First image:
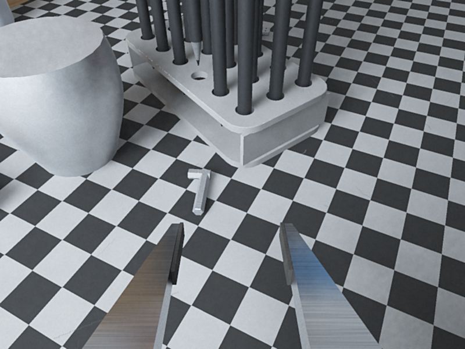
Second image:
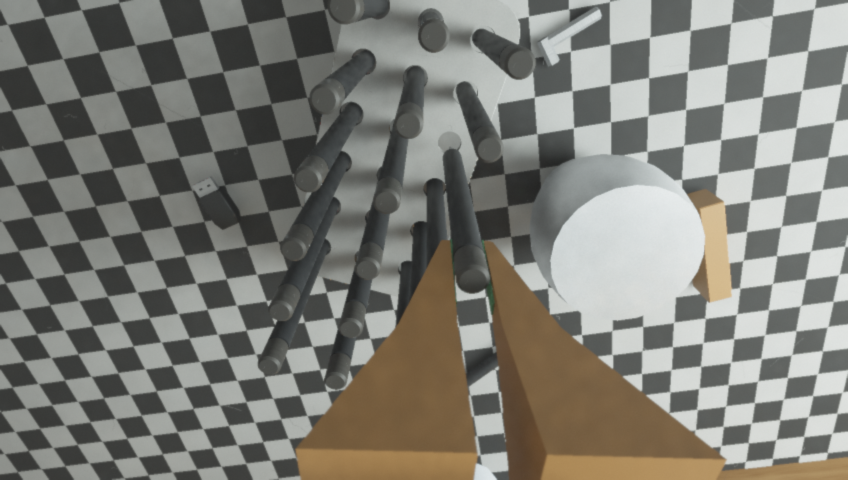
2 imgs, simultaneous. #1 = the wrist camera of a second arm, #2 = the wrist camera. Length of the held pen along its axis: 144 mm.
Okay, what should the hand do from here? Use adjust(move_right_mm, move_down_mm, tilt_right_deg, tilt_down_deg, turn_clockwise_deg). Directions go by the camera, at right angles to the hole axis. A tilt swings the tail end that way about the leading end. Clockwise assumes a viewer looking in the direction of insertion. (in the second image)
adjust(0.0, -0.1, 0, 0, 0)
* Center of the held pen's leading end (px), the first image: (198, 65)
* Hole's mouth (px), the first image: (199, 75)
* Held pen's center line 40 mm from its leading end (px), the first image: (193, 11)
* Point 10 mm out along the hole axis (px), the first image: (198, 63)
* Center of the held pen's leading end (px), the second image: (450, 147)
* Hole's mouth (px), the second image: (449, 143)
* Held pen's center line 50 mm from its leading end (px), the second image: (455, 176)
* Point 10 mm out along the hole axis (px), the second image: (450, 147)
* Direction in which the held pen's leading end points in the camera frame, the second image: [0.00, -0.43, 0.90]
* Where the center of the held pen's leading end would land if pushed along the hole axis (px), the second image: (449, 143)
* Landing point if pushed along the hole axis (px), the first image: (199, 75)
